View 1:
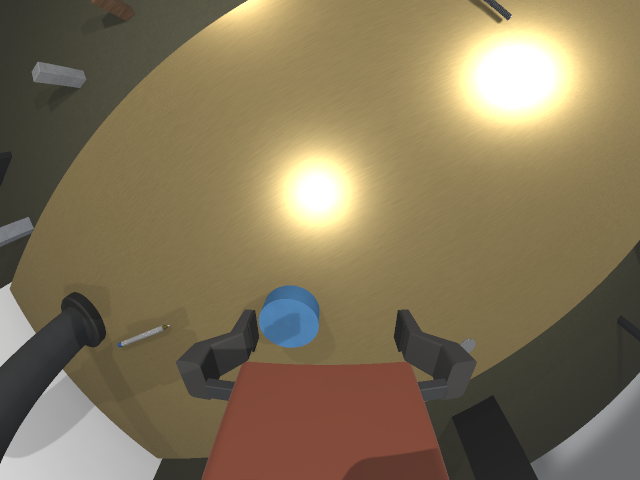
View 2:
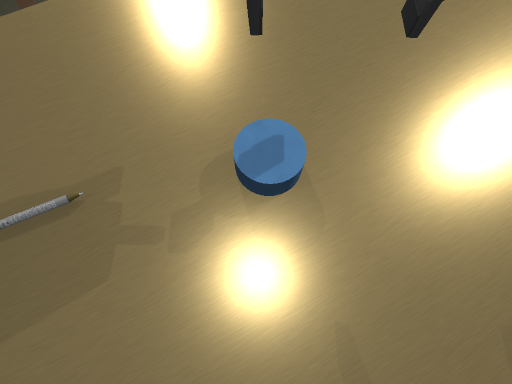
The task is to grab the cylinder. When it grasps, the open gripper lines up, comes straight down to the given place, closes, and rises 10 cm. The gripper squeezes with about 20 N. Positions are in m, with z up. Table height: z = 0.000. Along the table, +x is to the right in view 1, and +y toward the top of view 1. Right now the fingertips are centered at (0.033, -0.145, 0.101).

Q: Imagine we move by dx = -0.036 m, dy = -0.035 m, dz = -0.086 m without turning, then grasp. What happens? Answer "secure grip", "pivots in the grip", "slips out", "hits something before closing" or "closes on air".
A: secure grip

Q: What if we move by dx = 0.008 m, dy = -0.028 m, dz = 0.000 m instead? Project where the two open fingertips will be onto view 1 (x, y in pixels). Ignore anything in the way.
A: (272, 356) and (400, 355)

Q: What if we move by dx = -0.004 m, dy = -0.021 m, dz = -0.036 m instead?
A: (265, 319) and (377, 319)

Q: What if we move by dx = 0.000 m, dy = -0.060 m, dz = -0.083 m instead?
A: (281, 325) and (370, 325)

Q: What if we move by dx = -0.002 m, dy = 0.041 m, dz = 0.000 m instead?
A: (247, 266) and (400, 266)

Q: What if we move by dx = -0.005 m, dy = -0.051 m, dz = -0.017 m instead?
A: (263, 362) and (376, 363)

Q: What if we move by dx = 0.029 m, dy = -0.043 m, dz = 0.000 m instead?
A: (303, 372) and (423, 367)

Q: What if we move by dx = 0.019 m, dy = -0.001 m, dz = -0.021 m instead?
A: (289, 310) and (413, 307)

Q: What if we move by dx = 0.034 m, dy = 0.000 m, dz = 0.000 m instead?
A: (309, 326) and (443, 320)
